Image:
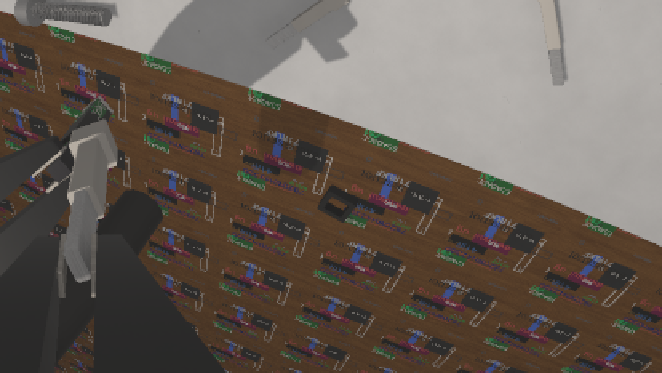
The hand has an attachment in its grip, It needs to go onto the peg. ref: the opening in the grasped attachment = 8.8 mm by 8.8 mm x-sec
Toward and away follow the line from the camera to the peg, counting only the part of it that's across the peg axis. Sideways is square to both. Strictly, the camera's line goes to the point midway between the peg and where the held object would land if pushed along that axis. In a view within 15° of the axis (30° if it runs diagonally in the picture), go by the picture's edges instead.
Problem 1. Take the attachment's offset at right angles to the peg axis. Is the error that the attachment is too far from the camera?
No
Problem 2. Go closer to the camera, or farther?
Farther.
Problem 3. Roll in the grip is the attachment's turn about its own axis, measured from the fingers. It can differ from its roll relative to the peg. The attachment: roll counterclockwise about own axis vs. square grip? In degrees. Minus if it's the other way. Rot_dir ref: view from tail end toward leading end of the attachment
19
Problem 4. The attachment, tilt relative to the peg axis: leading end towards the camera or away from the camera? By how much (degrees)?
Towards, 2°
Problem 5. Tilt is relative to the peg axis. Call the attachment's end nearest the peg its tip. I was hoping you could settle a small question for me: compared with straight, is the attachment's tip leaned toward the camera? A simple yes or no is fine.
Yes
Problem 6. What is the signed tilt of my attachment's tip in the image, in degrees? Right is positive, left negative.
-7°
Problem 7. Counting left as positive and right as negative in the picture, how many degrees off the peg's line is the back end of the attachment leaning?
-7°
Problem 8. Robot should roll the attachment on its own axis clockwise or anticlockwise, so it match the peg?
anticlockwise
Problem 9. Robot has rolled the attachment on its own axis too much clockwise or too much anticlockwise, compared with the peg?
clockwise
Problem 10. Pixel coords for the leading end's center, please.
(95, 140)
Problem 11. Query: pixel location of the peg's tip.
(58, 171)
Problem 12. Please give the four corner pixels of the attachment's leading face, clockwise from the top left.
(71, 130), (105, 118), (118, 150), (85, 162)
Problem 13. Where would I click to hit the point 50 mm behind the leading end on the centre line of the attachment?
(87, 191)
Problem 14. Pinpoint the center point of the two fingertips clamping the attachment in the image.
(79, 245)
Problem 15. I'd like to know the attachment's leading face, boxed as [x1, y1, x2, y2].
[71, 118, 118, 162]
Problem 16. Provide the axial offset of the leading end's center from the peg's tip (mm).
3.4 mm
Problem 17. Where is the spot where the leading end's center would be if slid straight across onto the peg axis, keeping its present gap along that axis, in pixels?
(57, 173)
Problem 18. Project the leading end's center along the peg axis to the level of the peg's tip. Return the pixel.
(96, 138)
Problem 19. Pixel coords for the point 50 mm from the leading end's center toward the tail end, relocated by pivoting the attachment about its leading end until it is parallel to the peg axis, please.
(74, 178)
